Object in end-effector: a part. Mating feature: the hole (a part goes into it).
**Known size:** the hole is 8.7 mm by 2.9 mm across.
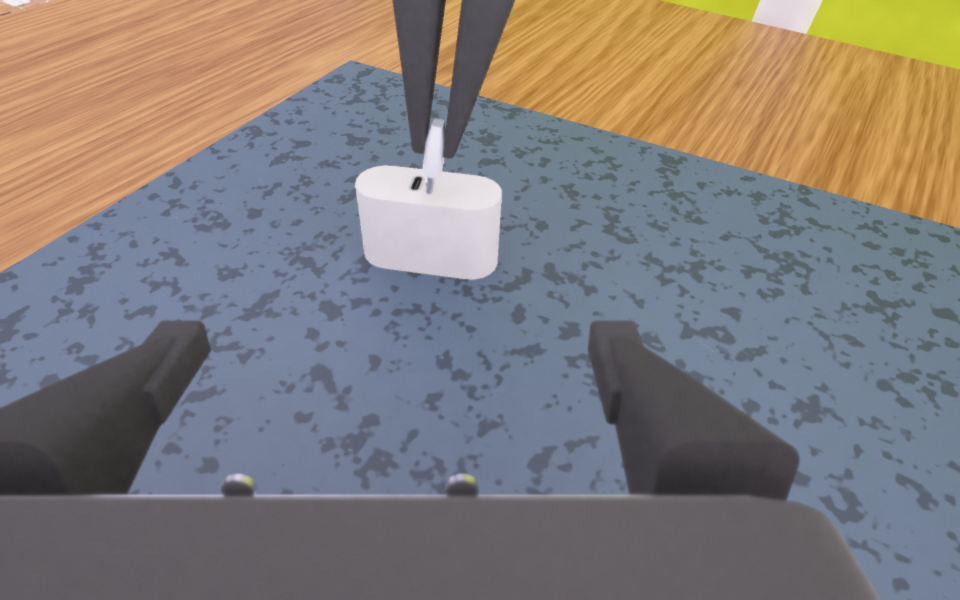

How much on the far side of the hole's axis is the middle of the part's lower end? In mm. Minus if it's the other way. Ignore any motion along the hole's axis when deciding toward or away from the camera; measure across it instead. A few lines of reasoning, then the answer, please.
Tip at (430, 188), hole at (416, 183)
Gap along the axis ≈ 2.9 mm
Pushed straight in, it lands at (430, 195)
Its miss has a component of 12.6 px nearer to the camera
Scale that way ≈ 1.61 px/mm
Offset = 12.6 / 1.61 = 7.8 mm
=> -7.8
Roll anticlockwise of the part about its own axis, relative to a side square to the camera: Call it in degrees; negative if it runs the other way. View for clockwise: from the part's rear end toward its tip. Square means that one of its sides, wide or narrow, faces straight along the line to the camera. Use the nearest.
-5
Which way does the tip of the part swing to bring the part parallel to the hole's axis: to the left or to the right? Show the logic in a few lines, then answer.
Tip at (430, 188)
20 mm back along its center line: (436, 136)
If it were straight, that would be at (428, 137)
The difference has a component of 8.1 px to the right
At about 3.05 px/mm, that's 8.1 / 3.05 = 2.7 mm
Its rear end leans asin(2.7 / 20) = 8° that way, so its tip points to the left
=> Right
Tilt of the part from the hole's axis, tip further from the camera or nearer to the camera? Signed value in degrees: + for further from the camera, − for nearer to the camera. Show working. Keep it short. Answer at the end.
If it were straight, the part would be seen about 56° from end-on
It's seen about 59° from end-on
Its rear end leans 59 - 56 = 3° further from the camera, so its tip points nearer to the camera
=> -3
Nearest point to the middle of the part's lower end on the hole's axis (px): (416, 176)
